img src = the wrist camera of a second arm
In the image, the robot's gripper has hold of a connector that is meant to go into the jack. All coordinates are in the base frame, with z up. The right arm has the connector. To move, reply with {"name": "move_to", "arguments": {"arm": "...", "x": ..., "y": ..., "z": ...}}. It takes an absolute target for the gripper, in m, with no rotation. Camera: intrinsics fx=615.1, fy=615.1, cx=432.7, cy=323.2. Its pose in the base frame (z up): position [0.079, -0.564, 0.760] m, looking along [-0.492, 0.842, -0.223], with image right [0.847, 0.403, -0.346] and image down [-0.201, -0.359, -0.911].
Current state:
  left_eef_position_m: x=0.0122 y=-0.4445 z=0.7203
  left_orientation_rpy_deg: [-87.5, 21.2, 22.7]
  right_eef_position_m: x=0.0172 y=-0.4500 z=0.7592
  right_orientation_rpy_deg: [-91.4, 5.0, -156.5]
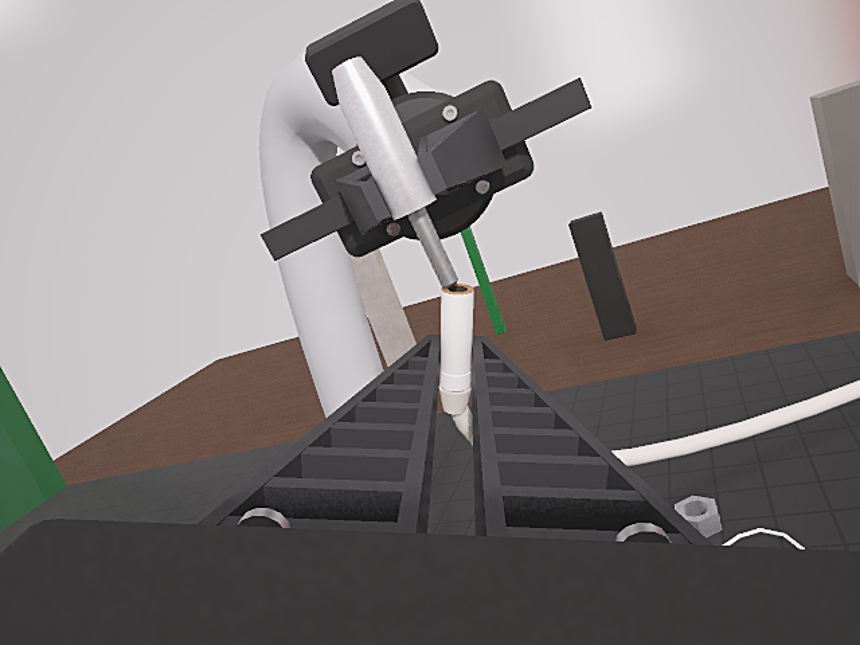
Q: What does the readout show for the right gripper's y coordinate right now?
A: -0.4500 m
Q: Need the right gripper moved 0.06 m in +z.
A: {"name": "move_to", "arguments": {"arm": "right", "x": 0.0172, "y": -0.4500, "z": 0.8192}}
